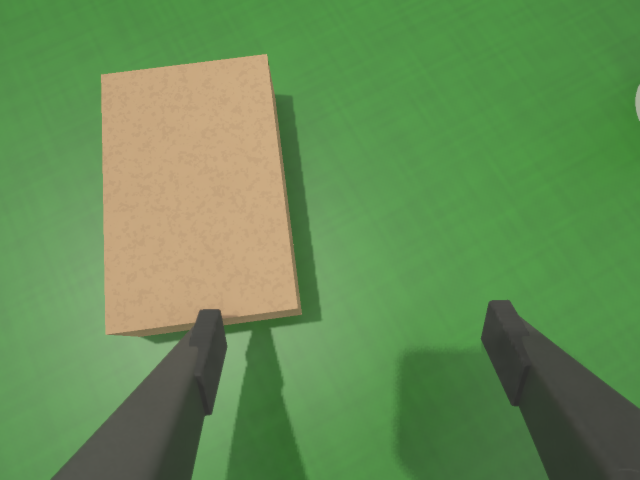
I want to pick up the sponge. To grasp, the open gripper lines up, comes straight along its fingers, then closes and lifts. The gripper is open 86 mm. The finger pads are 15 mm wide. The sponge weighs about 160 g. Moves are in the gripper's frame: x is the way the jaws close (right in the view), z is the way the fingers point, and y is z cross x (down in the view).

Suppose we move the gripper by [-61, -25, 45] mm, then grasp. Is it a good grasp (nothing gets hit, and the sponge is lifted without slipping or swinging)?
Yes

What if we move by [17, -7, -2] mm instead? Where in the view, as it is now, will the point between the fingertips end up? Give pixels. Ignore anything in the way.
[408, 309]

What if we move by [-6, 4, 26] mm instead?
[331, 286]
